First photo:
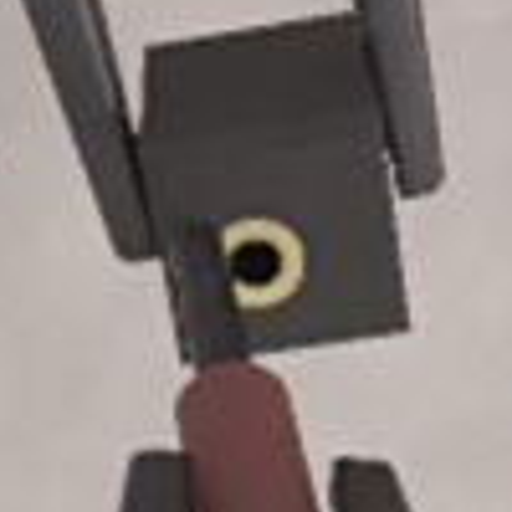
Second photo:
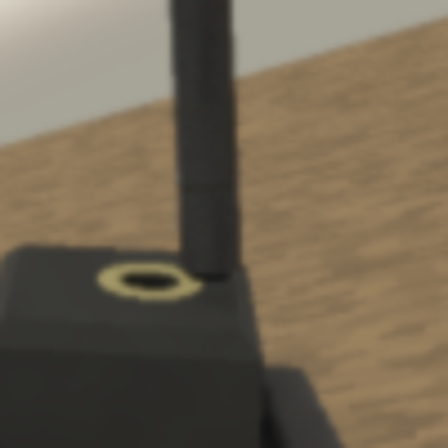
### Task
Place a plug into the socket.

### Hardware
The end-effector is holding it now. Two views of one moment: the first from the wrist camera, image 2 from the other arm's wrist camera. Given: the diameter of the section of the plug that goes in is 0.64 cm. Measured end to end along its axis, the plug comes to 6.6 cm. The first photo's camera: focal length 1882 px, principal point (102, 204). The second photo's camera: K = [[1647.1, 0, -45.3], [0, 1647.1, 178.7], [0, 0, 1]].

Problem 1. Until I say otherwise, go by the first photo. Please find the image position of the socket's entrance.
(255, 263)
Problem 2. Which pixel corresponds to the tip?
(196, 241)
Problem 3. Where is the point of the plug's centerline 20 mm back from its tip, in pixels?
(219, 347)
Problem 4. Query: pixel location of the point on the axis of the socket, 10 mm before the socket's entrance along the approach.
(259, 302)
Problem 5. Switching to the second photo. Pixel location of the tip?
(211, 278)
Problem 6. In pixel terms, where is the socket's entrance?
(149, 280)
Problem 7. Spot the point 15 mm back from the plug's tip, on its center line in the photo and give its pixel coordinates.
(205, 130)
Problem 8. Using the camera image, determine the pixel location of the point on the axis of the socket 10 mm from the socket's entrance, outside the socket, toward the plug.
(153, 188)
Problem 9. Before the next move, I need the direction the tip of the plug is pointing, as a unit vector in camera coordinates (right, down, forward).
[0.05, 0.99, 0.09]
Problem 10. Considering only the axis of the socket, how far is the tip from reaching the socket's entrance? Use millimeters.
2.2 mm
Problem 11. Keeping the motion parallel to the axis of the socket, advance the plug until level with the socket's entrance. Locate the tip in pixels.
(210, 299)
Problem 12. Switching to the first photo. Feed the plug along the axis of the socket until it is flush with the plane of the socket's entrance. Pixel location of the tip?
(195, 233)
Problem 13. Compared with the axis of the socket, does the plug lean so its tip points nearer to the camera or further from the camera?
nearer
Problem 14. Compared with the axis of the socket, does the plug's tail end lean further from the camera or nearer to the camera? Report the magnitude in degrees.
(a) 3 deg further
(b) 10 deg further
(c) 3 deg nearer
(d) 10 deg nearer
b
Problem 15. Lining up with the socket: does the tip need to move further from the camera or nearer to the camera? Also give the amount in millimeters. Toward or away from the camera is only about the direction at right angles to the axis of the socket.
4.1 mm further
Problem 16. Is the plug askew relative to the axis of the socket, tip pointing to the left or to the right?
left
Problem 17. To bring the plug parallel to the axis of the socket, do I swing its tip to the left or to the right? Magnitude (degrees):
6 deg right
